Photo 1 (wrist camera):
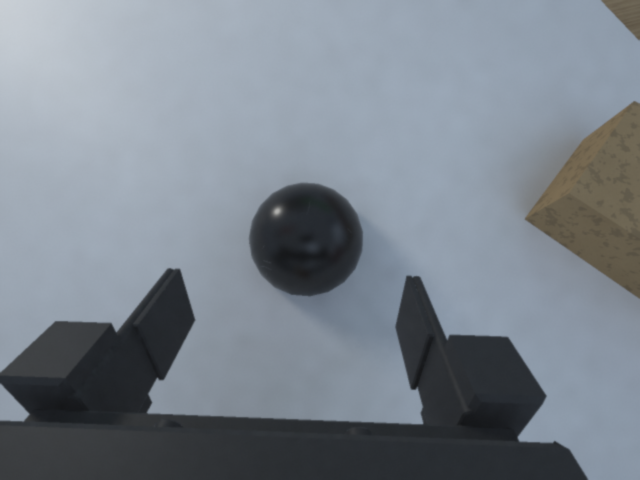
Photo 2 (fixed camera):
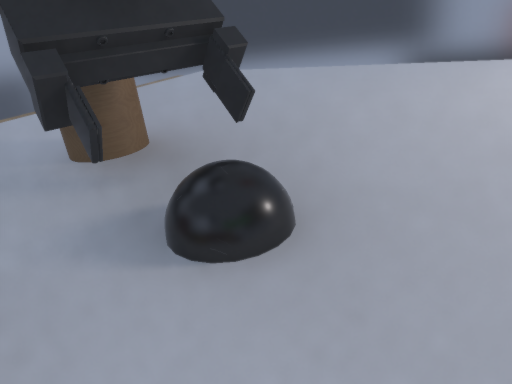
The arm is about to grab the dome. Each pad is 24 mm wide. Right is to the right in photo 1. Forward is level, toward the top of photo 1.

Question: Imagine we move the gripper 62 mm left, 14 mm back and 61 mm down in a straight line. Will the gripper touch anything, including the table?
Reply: Yes
